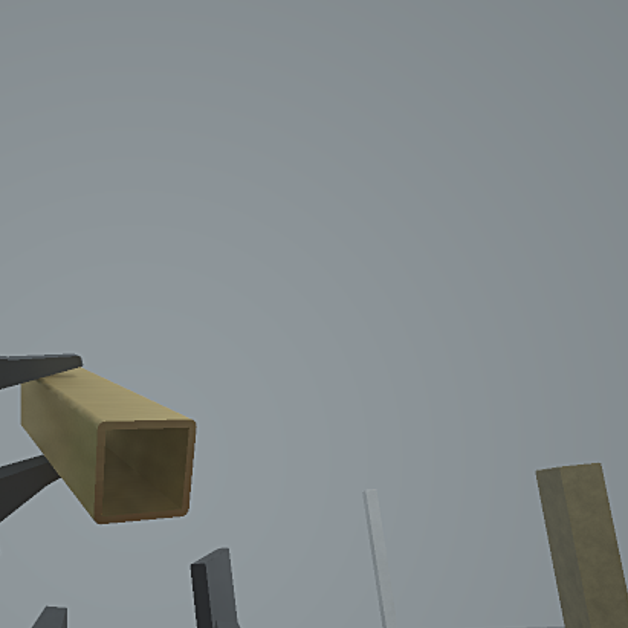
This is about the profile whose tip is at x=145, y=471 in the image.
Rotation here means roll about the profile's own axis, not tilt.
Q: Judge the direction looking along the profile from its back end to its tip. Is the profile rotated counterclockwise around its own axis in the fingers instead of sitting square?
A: Yes
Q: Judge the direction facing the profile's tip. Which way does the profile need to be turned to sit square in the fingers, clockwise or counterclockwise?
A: Counterclockwise
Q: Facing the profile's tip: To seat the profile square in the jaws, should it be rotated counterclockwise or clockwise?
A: Counterclockwise
